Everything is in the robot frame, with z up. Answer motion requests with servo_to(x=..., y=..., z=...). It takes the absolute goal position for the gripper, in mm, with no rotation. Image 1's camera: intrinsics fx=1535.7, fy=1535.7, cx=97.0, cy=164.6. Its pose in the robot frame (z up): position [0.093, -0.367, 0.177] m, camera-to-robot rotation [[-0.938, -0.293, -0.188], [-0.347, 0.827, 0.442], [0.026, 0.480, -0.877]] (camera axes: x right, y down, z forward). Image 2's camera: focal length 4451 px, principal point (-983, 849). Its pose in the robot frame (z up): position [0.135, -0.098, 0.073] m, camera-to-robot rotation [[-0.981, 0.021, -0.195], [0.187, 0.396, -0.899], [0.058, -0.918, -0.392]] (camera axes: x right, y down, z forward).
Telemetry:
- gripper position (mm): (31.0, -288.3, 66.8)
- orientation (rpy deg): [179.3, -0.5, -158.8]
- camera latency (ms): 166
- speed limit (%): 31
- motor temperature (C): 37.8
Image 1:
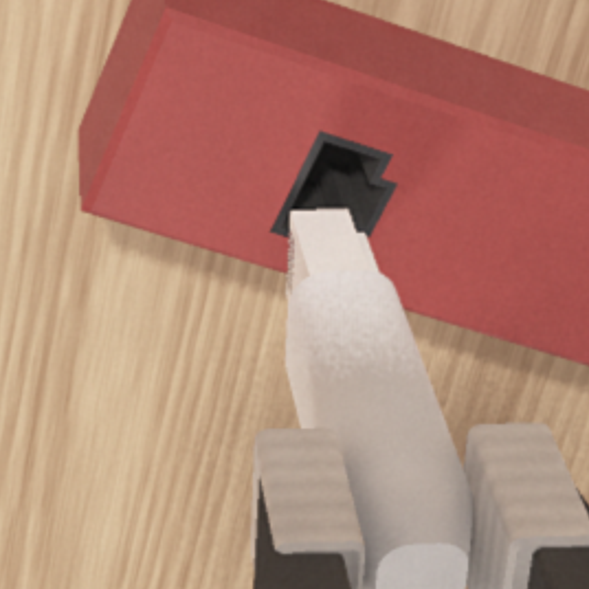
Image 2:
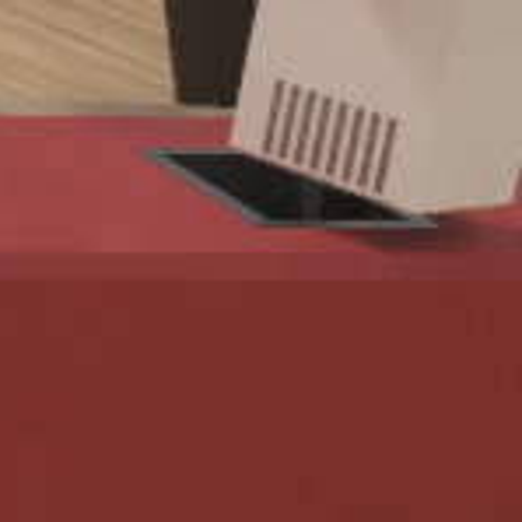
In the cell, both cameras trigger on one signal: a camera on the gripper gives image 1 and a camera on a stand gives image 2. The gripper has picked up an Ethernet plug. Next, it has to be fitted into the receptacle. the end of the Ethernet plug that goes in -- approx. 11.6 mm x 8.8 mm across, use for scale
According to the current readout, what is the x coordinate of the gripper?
31.0 mm
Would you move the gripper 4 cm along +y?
servo_to(x=31.0, y=-248.3, z=66.8)
